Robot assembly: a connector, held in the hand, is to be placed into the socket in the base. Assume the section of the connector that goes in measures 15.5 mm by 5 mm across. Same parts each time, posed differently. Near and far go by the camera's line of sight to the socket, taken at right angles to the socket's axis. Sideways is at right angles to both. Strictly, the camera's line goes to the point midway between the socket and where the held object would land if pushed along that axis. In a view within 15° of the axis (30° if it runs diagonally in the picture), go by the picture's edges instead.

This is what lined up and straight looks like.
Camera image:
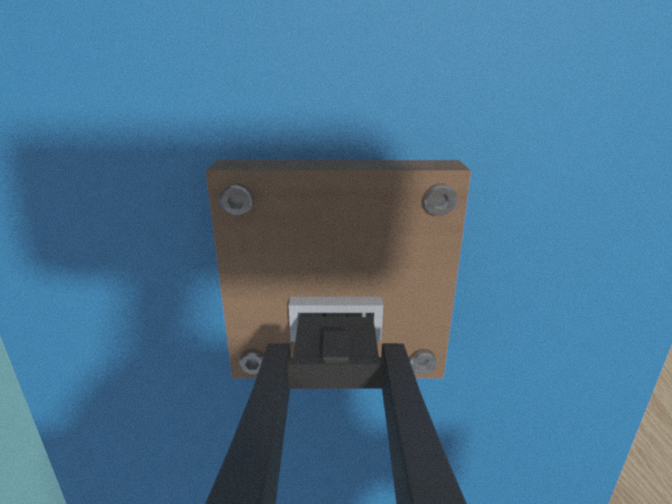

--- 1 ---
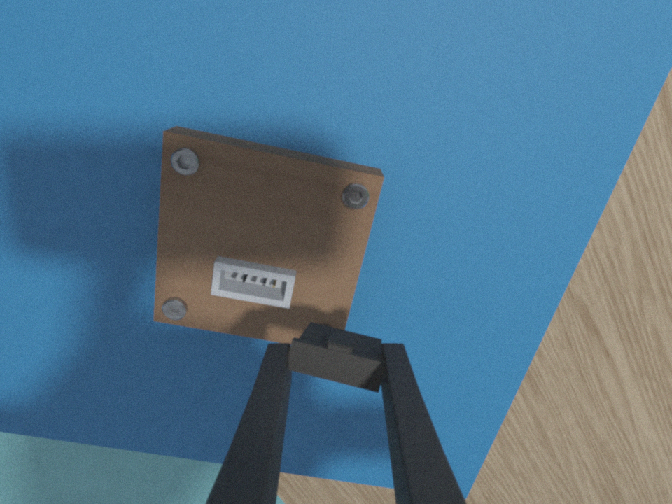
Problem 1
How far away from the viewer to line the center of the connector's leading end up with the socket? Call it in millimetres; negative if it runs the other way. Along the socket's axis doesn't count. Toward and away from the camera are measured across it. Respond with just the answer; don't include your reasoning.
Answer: -0.4
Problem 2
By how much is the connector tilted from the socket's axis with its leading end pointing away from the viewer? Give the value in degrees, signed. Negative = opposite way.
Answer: 17.5
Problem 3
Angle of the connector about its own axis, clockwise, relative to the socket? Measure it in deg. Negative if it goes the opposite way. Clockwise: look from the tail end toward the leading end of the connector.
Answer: -0.8

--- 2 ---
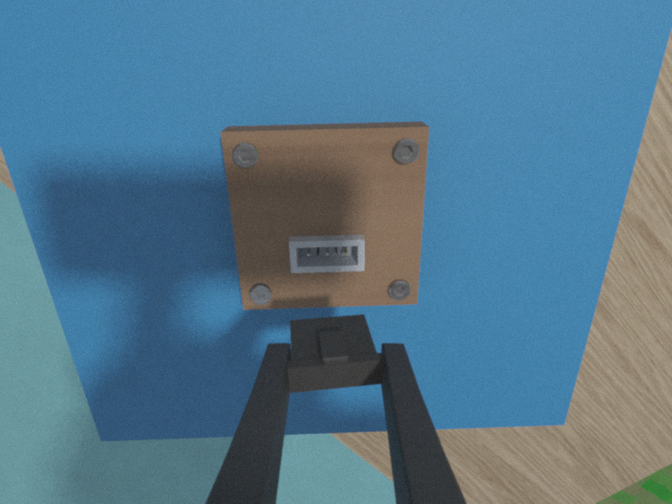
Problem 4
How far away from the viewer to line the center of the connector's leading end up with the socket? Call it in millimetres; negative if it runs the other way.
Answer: -3.5
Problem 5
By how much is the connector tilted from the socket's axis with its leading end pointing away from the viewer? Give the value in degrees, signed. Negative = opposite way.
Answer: 0.2
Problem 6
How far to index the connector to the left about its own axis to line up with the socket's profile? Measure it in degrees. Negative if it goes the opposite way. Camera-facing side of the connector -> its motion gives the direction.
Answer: 0.2

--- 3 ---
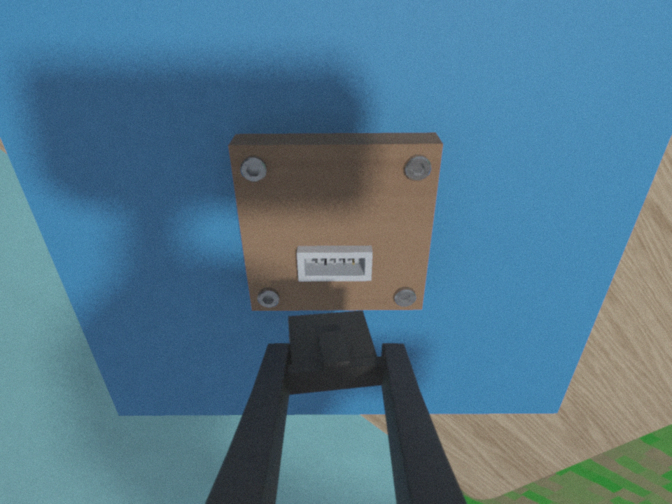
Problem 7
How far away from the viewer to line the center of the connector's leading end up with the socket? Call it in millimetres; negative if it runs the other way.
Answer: 4.2
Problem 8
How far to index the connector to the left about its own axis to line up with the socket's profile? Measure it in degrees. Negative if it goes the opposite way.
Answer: 1.8

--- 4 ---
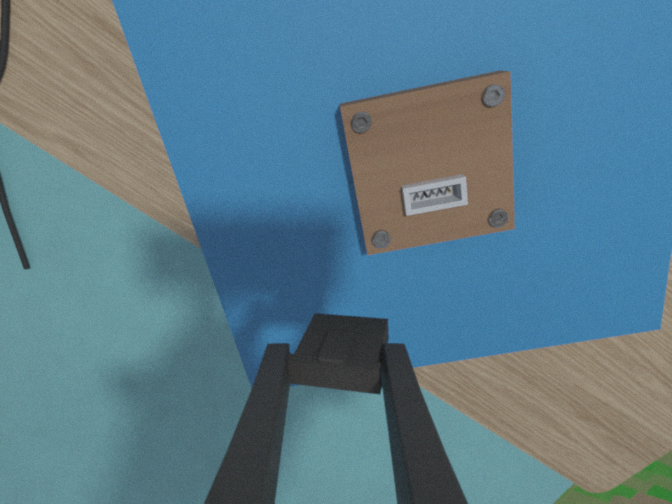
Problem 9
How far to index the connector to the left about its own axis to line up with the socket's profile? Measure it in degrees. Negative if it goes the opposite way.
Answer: 6.2
